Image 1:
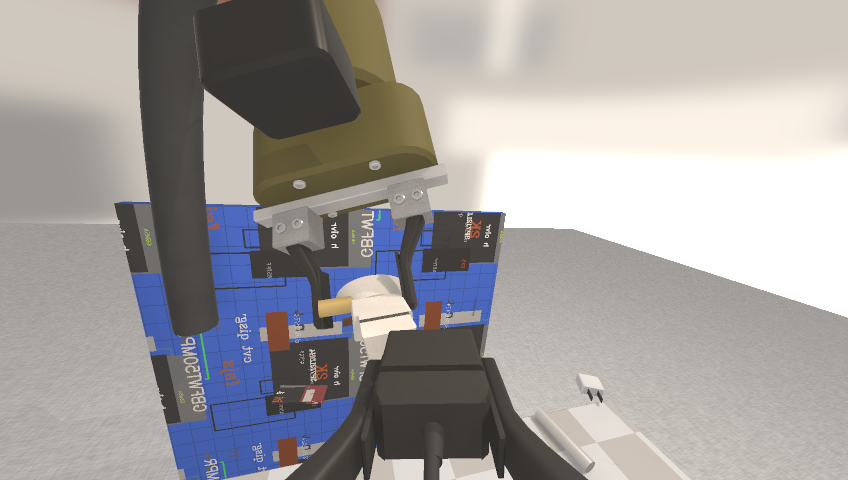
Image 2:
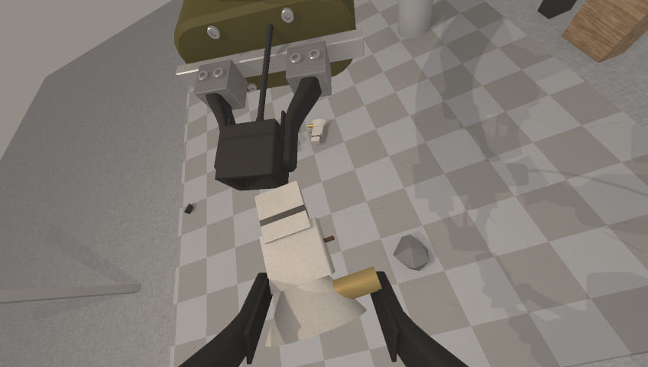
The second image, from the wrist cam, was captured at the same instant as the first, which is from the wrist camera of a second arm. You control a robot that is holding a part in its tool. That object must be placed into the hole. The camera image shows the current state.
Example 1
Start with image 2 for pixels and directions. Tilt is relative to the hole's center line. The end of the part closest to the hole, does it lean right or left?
It leans left.
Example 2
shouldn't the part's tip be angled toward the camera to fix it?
yes
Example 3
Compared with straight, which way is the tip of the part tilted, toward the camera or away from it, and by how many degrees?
Away from the camera, 8°
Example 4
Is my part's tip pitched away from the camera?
Yes.
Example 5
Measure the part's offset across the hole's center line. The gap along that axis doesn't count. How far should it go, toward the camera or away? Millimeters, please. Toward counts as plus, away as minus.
-5.5 mm
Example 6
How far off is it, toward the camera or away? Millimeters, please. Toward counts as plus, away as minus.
+5.5 mm
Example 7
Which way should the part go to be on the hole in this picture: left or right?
left
